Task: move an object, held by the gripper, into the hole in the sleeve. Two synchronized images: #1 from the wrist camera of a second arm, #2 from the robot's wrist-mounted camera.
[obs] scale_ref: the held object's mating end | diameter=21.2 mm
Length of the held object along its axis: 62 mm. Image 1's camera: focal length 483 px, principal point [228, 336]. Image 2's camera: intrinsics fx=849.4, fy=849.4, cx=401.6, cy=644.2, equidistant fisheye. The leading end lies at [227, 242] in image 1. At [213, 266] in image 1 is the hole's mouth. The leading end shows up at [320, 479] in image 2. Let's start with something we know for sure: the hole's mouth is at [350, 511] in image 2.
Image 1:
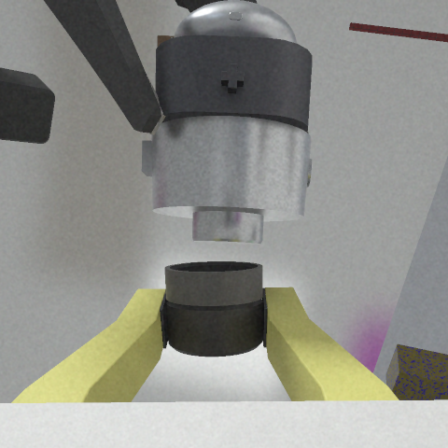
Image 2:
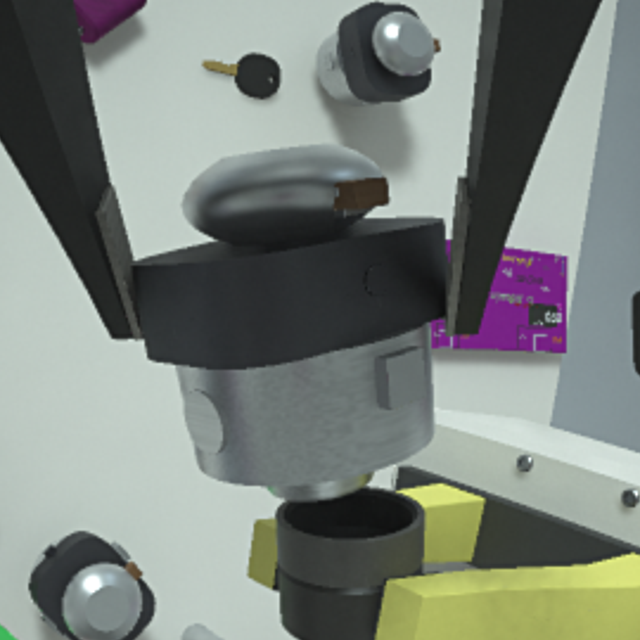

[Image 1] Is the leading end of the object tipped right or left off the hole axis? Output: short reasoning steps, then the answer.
Leading end at [227, 242]
50 mm back along its center line: [234, 63]
If it were straight, that would be at [224, 57]
The difference has a component of 10.6 px right
At about 3.58 px/mm, that's 10.6 / 3.58 = 3.0 mm
Its back end leans asin(3.0 / 50) = 3° that way, so its leading end points left
=> Left
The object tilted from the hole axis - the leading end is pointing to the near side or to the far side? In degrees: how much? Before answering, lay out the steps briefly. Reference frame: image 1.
If it were straight, the object would be seen about 86° from end-on
It's seen about 92° from end-on
Its back end leans 92 - 86 = 6° to the far side, so its leading end points to the near side
=> Near side, 6°
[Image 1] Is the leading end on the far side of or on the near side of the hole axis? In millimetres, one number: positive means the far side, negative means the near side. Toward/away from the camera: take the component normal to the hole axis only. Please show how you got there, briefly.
Image 1: leading end at [227, 242], hole at [213, 266]
Image 2: leading end at [320, 479], hole at [350, 511]
Let g be the gap along the axis, d the offset away from image 1's camera, and s the offset to the right in image 1
s ≈ 4.1 mm
In image 1 it looks 7.0 mm out along the axis: 0.99 g + 0.11 d = 7.0
In image 2 it looks -5.7 mm across the axis (right is positive): -0.71 d - 0.7 s = -5.7
Solving: g = 6.6 mm, d = 4.0 mm
=> 4.0
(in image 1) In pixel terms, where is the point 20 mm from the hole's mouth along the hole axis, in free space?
[212, 196]
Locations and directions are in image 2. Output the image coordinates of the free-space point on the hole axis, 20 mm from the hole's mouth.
[350, 412]
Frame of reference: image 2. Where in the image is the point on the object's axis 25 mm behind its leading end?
[303, 352]
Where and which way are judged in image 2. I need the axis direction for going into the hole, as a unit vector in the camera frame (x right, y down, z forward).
[-0.02, 0.85, 0.52]
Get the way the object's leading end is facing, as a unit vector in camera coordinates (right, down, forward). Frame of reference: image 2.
[0.09, 0.83, 0.54]
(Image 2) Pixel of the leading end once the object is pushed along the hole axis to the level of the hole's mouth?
[321, 511]
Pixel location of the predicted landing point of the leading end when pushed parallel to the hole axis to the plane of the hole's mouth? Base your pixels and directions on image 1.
[227, 264]
